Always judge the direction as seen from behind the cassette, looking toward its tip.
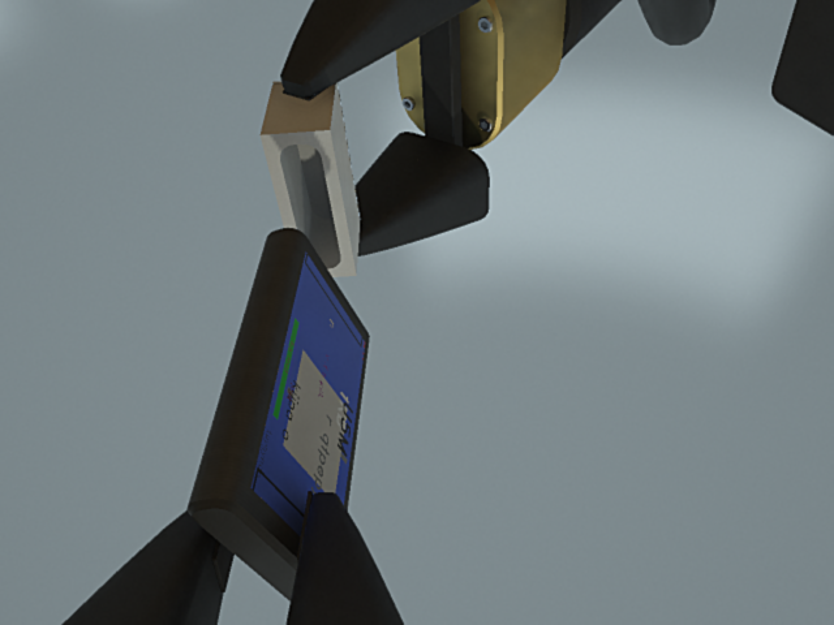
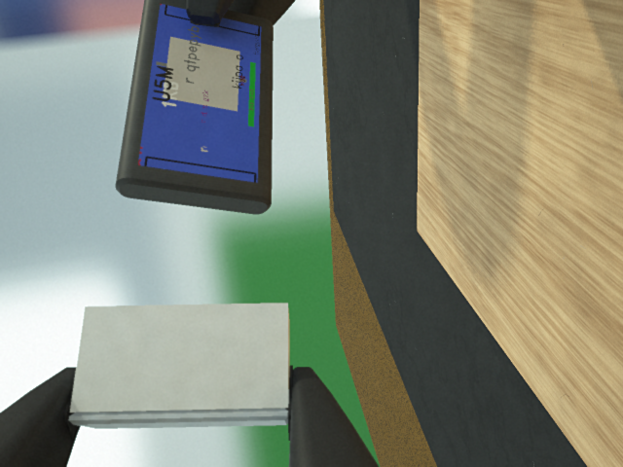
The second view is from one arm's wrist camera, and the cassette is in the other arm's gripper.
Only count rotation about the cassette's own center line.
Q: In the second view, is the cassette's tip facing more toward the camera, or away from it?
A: Toward

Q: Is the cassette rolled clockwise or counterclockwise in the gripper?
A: Counterclockwise
